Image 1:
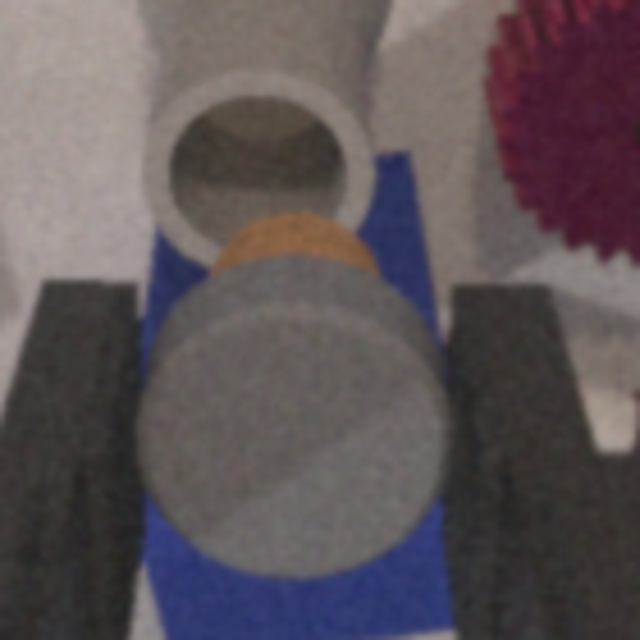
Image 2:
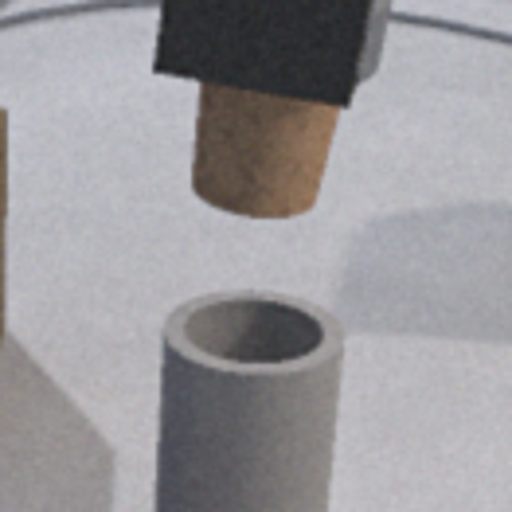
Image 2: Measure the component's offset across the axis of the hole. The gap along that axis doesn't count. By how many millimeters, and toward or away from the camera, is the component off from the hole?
3.7 mm toward the camera.

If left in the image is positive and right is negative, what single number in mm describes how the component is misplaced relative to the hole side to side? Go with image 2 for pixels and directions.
+1.3 mm

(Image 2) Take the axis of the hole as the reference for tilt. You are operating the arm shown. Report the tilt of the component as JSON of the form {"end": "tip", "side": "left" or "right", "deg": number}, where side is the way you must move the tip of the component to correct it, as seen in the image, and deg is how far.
{"end": "tip", "side": "right", "deg": 5}

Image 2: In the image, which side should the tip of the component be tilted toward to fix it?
Right

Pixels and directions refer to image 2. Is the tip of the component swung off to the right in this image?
No.
